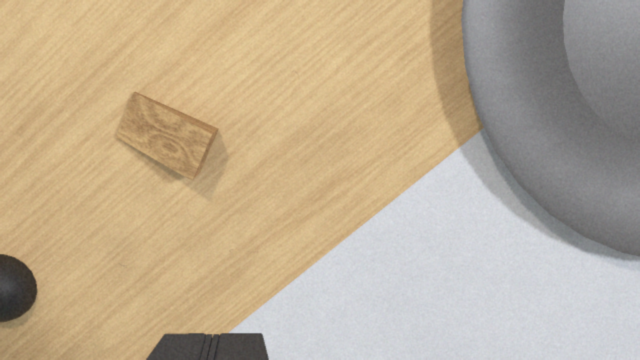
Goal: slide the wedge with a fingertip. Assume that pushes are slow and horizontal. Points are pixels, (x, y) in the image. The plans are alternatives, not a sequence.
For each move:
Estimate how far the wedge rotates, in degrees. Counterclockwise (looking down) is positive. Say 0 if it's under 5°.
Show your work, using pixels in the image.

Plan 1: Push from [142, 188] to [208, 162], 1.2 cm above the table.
Center of mass: [175, 138]
Looking along the push, its line passes 1.5 cm right of the center of mass.
Pushing on the right turns it counterclockwise.
Answer: 37

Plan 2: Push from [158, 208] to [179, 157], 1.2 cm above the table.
Center of mass: [175, 138]
Looking along the push, its line passes 0.6 cm right of the center of mass.
Pushing on the right turns it counterclockwise.
Answer: 29

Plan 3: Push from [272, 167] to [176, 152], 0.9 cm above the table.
Center of mass: [175, 138]
Looking along the push, its line passes 0.6 cm left of the center of mass.
Pushing on the left turns it clockwise.
Answer: -38
